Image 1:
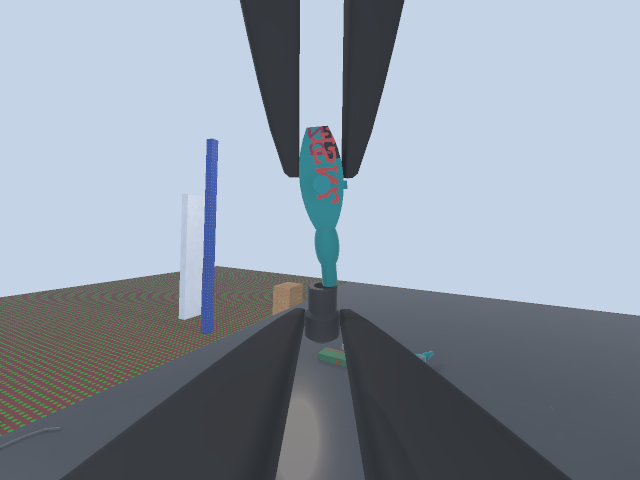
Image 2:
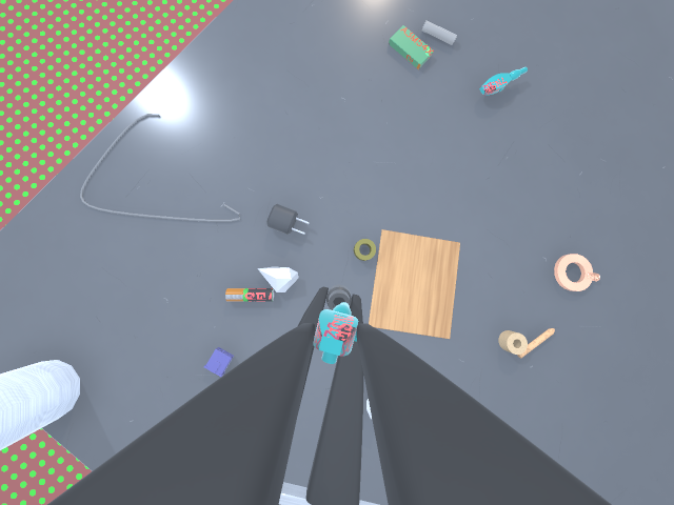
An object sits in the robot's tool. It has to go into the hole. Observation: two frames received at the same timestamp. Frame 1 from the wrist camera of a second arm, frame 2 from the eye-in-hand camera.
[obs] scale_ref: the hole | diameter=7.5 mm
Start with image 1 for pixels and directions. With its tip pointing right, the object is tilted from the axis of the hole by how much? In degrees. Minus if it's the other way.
5
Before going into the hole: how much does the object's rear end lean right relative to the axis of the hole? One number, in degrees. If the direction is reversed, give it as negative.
-5
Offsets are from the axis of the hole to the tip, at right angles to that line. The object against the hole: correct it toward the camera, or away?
away
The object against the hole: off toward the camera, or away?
toward the camera
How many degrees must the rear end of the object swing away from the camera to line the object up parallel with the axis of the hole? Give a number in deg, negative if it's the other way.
1
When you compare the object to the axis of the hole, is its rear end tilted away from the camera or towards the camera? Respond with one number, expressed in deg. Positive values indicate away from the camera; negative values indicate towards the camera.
-1
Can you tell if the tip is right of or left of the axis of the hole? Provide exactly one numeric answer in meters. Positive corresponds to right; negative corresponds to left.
0.0032
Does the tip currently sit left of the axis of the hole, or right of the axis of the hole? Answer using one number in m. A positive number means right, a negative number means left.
0.0032
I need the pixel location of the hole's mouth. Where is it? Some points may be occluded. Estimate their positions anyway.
(322,285)
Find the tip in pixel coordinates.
(330,284)
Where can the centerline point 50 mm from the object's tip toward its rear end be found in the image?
(320,167)
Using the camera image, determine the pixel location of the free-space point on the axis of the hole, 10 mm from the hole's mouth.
(323,263)
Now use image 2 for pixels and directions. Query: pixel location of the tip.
(343,307)
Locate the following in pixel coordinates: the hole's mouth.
(339,303)
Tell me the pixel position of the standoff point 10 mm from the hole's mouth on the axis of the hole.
(339,307)
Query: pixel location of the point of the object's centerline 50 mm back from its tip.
(335,333)
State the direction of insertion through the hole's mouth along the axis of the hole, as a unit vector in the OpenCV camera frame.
[-0.01, -0.01, 1.00]
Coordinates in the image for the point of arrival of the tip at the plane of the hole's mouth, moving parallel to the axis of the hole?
(343,307)
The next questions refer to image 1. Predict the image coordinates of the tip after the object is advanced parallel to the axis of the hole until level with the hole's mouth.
(330,286)
